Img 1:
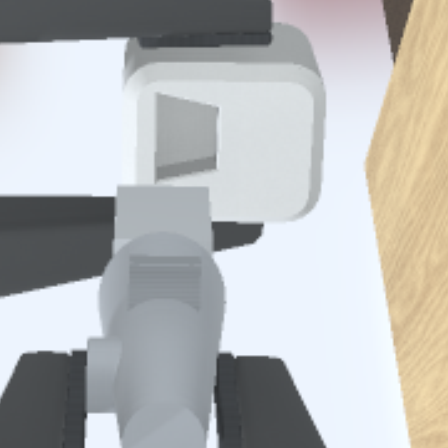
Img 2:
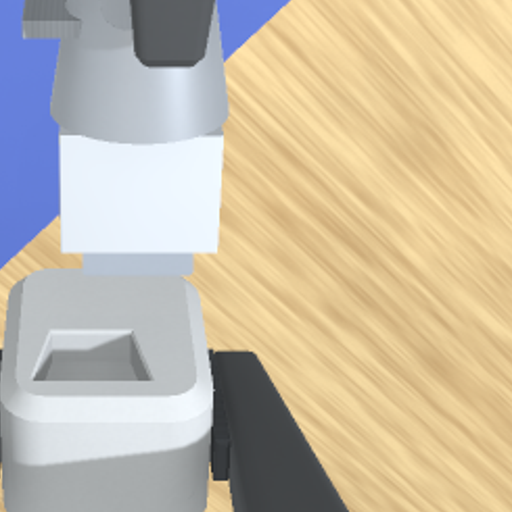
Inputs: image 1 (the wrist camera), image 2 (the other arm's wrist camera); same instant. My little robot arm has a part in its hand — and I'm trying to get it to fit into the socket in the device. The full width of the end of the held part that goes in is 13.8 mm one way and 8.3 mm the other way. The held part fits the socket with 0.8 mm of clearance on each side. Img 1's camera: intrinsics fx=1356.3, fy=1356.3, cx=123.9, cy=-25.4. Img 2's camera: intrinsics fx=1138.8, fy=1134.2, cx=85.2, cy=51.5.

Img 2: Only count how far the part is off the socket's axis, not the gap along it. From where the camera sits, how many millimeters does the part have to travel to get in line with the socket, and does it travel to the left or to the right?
5.9 mm, to the left
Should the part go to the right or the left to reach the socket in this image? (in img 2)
The left
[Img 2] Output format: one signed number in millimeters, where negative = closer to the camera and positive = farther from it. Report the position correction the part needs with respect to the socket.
4.4
